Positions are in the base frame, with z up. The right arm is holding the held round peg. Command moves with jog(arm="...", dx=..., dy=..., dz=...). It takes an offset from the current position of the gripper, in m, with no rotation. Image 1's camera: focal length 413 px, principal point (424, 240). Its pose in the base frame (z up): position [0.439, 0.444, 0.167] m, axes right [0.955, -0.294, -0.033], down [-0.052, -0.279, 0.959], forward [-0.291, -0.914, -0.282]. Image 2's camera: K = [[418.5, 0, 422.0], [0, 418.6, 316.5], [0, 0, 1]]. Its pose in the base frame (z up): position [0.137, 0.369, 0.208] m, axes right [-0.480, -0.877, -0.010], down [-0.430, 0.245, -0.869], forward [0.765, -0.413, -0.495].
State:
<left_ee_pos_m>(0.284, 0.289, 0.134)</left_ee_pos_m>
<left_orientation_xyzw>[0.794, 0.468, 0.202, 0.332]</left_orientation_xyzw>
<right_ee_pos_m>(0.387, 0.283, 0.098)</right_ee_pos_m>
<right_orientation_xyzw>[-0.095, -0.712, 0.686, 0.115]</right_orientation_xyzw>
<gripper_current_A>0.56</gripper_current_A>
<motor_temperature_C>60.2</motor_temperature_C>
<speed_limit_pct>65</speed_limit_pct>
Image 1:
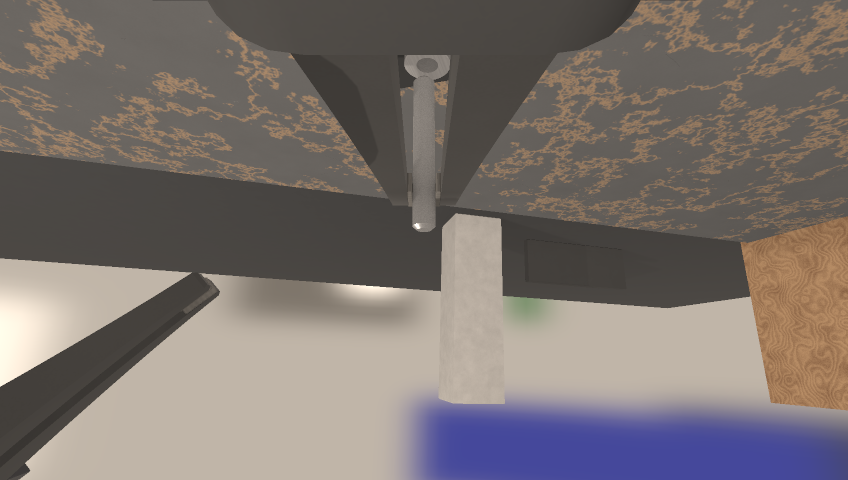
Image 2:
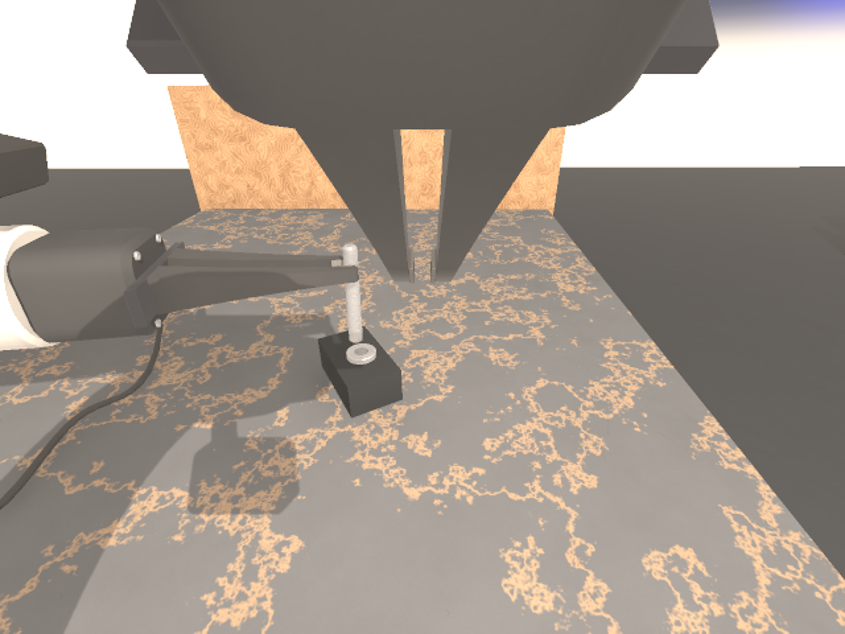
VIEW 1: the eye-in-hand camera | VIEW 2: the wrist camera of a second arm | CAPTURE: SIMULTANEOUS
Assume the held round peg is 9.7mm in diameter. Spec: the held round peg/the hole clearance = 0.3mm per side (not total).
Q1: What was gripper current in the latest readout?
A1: 0.56 A

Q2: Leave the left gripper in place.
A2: jog(arm="left", dx=0.000, dy=0.000, dz=0.000)
